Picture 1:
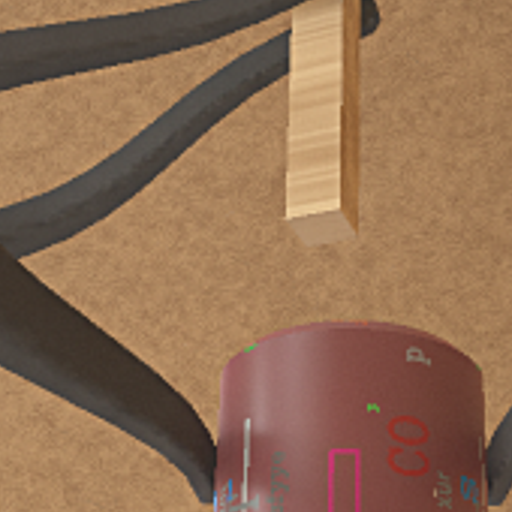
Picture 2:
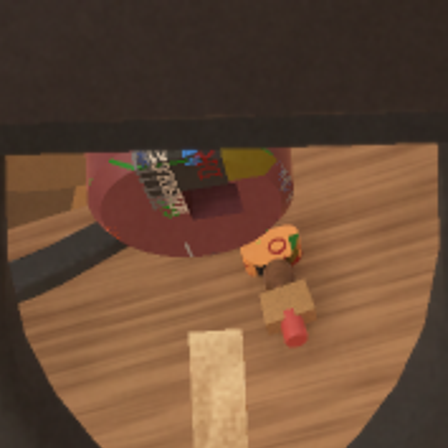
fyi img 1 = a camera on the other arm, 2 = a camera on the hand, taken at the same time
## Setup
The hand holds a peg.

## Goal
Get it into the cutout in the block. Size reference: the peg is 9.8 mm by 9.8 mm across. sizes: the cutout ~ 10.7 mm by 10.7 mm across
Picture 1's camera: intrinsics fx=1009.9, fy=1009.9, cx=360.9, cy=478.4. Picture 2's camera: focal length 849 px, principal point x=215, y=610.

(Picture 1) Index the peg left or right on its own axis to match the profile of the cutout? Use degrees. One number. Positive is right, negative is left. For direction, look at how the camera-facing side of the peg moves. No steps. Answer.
7

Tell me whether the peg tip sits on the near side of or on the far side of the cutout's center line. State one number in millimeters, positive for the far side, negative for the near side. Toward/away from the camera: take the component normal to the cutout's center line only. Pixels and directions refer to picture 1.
0.8

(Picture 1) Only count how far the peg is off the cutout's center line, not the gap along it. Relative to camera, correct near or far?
Near
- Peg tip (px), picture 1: x=322, y=228
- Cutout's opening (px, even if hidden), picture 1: x=343, y=385
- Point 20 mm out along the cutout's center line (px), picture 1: x=345, y=275
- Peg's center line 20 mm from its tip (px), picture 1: x=324, y=129
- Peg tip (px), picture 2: x=216, y=341
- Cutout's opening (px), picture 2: x=213, y=202
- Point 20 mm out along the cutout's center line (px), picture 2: x=218, y=301
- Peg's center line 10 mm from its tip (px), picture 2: x=219, y=393
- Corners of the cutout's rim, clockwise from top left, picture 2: x=180, y=191, x=236, y=182, x=244, y=212, x=192, y=220
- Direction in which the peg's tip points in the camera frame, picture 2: [-0.05, -1.00, 0.07]
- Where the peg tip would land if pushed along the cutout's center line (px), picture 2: x=208, y=190
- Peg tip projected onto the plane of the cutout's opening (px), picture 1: x=319, y=386

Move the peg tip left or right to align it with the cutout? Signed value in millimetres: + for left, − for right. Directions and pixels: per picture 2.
-0.8

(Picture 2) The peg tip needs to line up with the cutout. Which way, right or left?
Right
